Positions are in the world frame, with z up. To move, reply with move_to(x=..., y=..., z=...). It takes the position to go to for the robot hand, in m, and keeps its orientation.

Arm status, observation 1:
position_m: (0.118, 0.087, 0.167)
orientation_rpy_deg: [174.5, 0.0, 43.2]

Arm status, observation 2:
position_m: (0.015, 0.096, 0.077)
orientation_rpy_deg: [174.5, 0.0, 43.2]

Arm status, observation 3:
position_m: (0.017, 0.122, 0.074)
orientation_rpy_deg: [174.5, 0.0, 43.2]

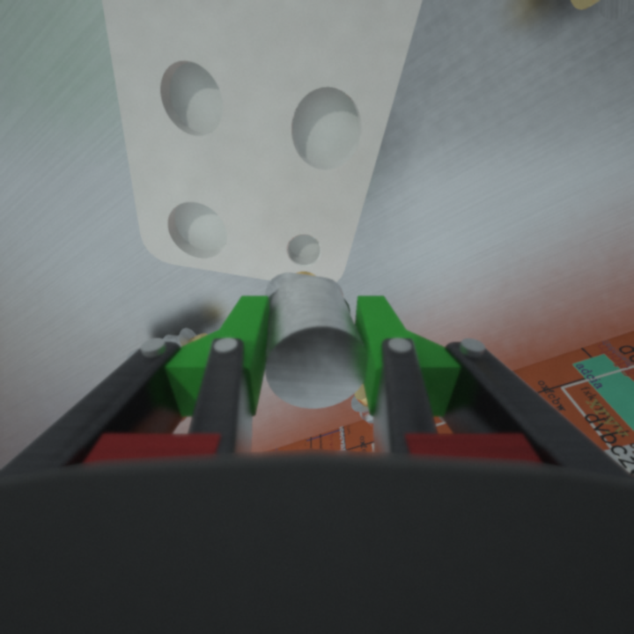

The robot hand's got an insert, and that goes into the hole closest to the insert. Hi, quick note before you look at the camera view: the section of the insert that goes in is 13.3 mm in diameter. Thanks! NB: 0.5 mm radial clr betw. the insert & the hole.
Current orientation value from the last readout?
[174.5, 0.0, 43.2]

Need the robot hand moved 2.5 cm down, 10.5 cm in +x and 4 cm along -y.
move_to(x=0.122, y=0.082, z=0.049)

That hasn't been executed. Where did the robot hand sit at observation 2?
(0.015, 0.096, 0.077)
